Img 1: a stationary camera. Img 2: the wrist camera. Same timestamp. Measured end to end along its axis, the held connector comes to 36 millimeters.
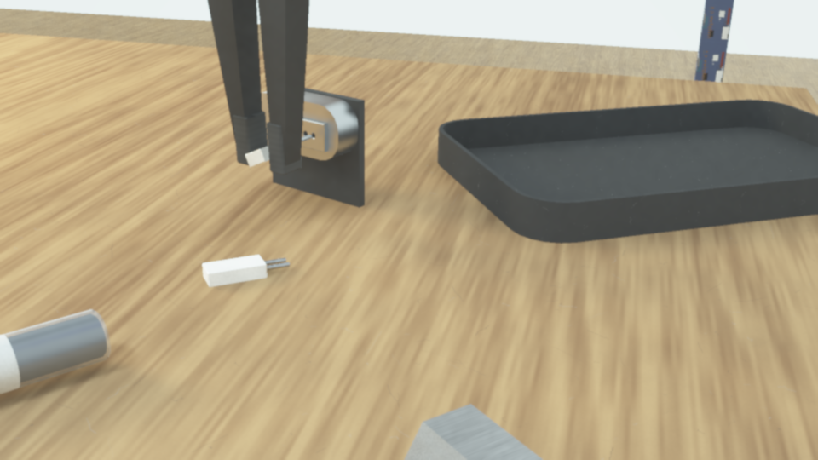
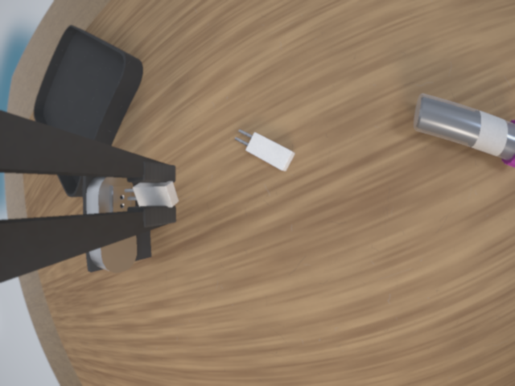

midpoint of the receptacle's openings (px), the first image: (309, 134)
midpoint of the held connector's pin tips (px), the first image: (306, 137)
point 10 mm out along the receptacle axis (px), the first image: (295, 139)
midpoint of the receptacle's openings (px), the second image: (121, 201)
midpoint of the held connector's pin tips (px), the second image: (127, 194)
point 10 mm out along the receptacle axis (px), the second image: (131, 202)
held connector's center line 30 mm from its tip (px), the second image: (164, 194)
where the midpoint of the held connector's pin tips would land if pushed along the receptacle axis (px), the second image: (120, 194)
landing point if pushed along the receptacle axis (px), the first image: (315, 134)
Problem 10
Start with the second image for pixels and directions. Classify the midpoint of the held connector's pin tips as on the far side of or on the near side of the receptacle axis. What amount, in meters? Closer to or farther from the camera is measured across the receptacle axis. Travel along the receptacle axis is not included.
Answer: near side, 0.001 m
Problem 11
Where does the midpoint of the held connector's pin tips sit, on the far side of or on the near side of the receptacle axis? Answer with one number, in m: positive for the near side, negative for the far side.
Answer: 0.001
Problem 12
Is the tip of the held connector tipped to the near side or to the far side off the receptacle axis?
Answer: near side
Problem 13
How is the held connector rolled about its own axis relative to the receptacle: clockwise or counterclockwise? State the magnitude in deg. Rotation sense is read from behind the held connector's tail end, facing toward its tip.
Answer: counterclockwise, 25.6°
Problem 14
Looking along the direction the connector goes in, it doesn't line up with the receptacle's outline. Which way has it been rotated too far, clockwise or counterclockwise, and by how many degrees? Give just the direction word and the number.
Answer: counterclockwise 25.6
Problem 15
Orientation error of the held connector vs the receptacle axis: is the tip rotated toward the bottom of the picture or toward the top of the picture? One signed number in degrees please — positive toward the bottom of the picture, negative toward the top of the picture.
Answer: 1.1
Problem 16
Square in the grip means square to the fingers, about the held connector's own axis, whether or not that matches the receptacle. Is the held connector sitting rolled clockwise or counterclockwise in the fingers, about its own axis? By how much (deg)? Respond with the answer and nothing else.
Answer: counterclockwise, 25.6°
